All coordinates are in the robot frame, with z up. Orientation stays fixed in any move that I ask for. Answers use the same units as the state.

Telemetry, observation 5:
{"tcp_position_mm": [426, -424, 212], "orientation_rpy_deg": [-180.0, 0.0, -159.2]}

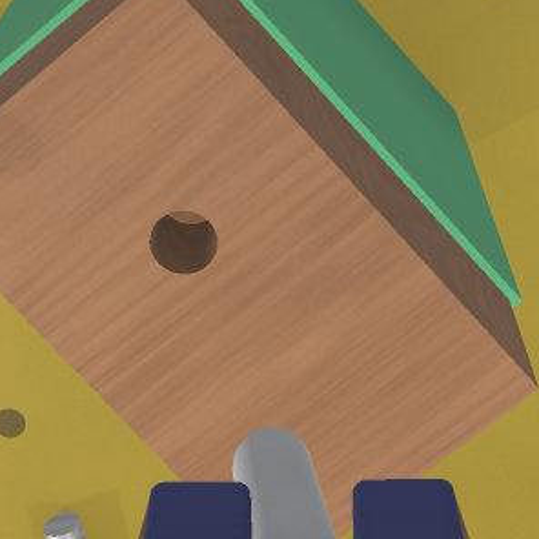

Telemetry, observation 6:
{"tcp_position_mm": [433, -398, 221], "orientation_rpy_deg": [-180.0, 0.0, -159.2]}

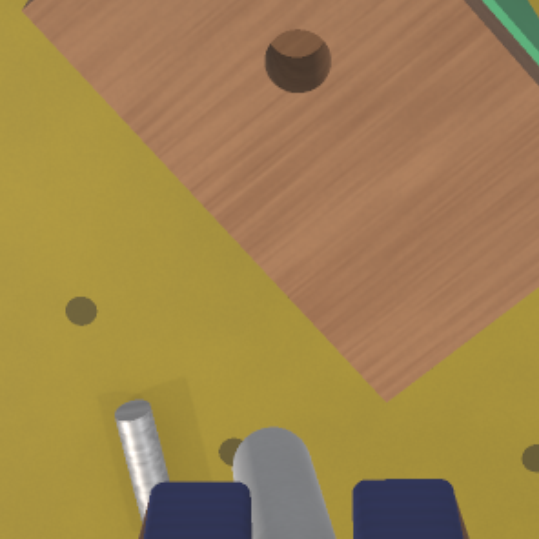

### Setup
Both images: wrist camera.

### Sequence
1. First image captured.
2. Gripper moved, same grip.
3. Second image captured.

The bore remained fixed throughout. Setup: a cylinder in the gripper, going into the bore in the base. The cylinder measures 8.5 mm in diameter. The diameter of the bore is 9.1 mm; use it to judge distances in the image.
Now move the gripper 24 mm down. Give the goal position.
[433, -398, 197]
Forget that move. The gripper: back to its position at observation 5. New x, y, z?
[426, -424, 212]
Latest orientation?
[-180.0, 0.0, -159.2]
